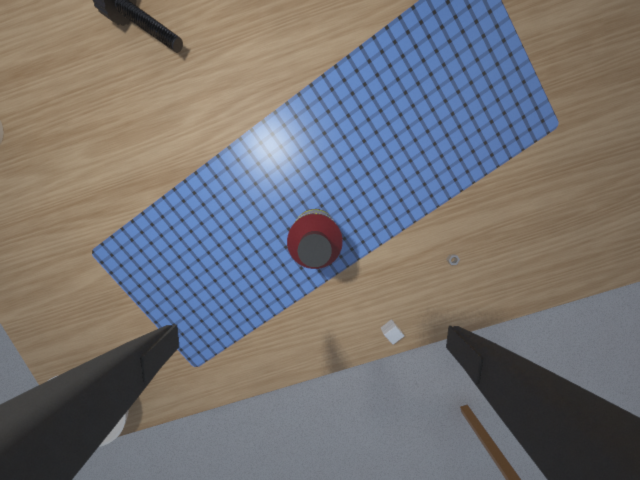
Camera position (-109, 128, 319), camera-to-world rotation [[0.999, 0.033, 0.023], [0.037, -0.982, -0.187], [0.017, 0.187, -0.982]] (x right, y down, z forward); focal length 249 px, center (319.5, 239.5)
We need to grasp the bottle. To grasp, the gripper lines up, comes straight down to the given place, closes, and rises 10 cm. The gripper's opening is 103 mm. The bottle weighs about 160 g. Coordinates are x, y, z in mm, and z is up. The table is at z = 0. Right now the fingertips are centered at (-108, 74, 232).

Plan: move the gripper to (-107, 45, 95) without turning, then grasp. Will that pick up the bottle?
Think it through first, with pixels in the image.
Open fingertips: (260, 280) and (369, 281)
Their height above the table: 95 mm
Way in: clear.
Between the pads: nothing. They close 13 mm to the side of it.
Answer: No.

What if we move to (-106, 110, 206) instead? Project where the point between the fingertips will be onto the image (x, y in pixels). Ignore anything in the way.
(321, 232)

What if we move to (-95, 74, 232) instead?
(349, 336)

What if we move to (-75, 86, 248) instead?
(419, 332)

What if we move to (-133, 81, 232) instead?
(249, 315)

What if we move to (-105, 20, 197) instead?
(317, 387)

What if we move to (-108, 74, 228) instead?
(314, 330)

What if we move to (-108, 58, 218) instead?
(313, 349)
